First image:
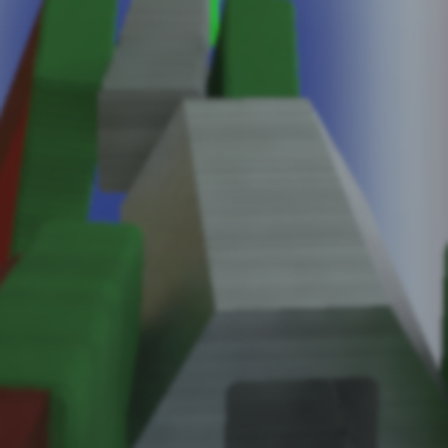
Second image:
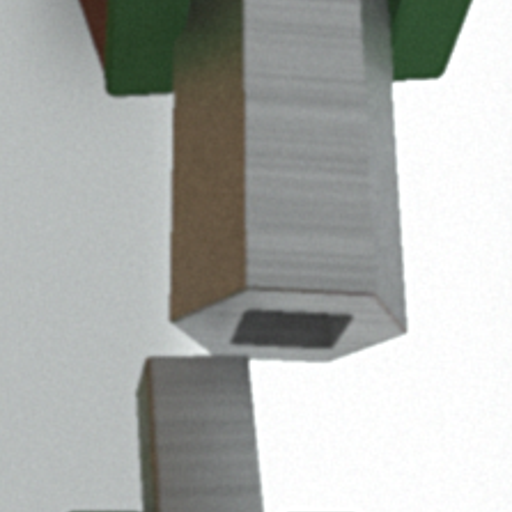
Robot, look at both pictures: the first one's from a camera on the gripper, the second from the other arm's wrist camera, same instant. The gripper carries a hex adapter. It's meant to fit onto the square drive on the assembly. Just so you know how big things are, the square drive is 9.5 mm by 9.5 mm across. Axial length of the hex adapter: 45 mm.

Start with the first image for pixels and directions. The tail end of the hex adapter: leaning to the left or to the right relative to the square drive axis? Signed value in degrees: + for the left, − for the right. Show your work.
Leading end at (244, 201)
30 mm back along its center line: (278, 350)
If it were straight, that would be at (248, 317)
The difference has a component of 29.8 px to the right
At about 13.77 px/mm, that's 29.8 / 13.77 = 2.2 mm
Its tail end leans asin(2.2 / 30) = 4° that way, so its leading end points to the left
Answer: -4

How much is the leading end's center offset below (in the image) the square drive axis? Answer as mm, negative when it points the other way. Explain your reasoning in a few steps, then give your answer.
Leading end at (244, 201), square drive at (149, 141)
Gap along the axis ≈ 2.2 mm
Pushed straight on, it lands at (243, 195)
Its miss has a component of 54.6 px toward the bottom of the picture
Scale that way ≈ 10.89 px/mm
Offset = 54.6 / 10.89 = 5.0 mm
Answer: 5.0

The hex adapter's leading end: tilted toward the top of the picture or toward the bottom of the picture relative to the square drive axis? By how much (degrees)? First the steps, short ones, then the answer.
Leading end at (244, 201)
30 mm back along its center line: (278, 350)
If it were straight, that would be at (248, 317)
The difference has a component of 34.2 px toward the bottom of the picture
At about 13.73 px/mm, that's 34.2 / 13.73 = 2.5 mm
Its tail end leans asin(2.5 / 30) = 5° that way, so its leading end points toward the top of the picture
Answer: 5 degrees up
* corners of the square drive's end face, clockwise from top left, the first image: (97, 90), (201, 88), (202, 192), (98, 193)
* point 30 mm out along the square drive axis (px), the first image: (131, 240)
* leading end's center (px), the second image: (290, 330)
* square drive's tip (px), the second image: (191, 375)
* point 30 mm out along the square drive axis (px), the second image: (170, 102)
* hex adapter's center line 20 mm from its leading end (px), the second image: (285, 134)
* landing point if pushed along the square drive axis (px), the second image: (292, 352)
